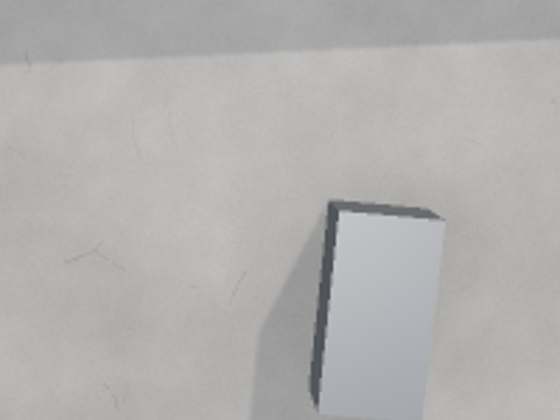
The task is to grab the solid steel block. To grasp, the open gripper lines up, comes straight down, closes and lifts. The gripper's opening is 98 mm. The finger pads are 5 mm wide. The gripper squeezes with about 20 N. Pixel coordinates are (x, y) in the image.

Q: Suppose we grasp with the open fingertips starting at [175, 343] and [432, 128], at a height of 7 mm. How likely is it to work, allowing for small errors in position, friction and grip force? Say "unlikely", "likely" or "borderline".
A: unlikely
